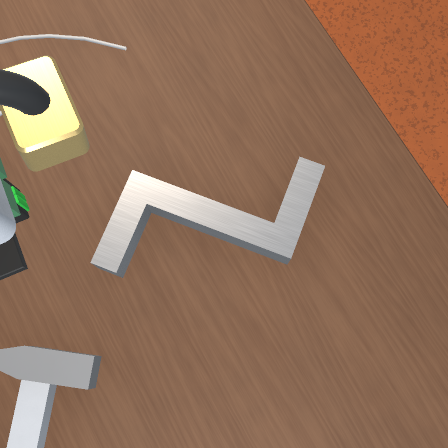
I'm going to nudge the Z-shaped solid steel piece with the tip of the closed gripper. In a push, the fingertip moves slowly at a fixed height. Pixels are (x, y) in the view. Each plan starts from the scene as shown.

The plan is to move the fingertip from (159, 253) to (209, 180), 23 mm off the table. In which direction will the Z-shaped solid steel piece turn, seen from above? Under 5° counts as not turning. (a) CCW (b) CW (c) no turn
b

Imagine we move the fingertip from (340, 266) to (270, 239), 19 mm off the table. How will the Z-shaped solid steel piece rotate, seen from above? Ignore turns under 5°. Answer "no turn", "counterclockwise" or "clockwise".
no turn

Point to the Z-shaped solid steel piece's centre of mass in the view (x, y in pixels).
(210, 217)

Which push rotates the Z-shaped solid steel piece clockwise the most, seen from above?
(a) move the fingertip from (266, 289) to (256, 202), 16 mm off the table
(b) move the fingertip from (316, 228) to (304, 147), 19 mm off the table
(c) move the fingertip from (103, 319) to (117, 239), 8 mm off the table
(c)

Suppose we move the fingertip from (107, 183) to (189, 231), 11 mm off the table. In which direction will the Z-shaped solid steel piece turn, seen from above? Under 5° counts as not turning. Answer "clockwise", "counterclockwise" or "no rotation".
counterclockwise

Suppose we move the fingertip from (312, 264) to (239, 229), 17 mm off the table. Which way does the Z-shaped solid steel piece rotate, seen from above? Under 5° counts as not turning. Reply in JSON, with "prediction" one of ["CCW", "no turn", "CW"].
{"prediction": "no turn"}

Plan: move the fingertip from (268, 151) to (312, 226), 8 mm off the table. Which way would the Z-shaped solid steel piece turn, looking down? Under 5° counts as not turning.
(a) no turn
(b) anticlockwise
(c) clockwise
c

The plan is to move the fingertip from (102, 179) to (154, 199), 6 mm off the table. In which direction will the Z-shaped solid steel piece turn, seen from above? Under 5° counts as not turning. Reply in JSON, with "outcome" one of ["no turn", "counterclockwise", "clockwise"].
{"outcome": "no turn"}

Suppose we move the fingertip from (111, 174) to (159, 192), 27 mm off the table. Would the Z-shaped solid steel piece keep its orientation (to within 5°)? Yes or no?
Yes
